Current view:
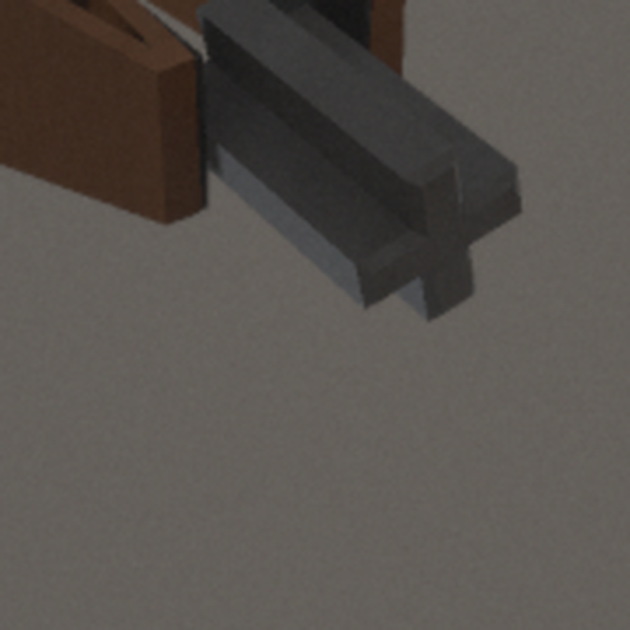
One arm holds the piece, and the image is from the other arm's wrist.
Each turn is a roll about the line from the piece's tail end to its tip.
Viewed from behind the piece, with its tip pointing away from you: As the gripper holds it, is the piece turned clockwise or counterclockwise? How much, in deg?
11° clockwise
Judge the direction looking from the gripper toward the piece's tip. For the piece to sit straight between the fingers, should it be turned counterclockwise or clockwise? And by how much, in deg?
11° counterclockwise
